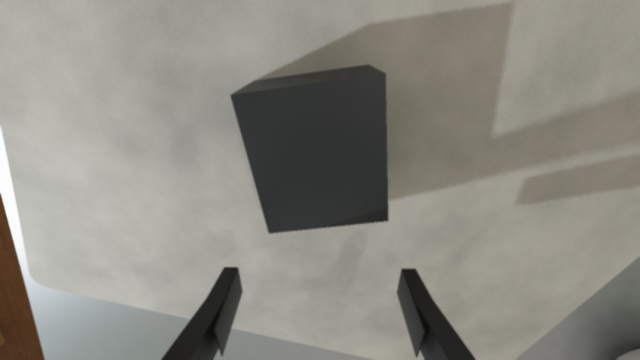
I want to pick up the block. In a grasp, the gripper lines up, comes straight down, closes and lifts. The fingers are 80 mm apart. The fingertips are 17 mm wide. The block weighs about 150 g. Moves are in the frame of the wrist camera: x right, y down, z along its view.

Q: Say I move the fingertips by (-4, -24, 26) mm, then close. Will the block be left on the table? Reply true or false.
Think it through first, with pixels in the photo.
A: Open fingertips: (246, 224) and (380, 224)
Their height above the table: 18 mm
Way in: clear.
Between the pads: nothing. They close 3 mm to the side of it.
Answer: true

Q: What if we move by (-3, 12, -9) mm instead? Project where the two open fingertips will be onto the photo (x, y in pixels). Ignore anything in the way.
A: (228, 313) and (397, 314)

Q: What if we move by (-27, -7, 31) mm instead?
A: (211, 250) and (340, 251)

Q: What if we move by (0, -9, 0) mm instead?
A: (240, 262) and (398, 263)

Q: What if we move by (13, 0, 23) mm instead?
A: (273, 265) and (409, 266)
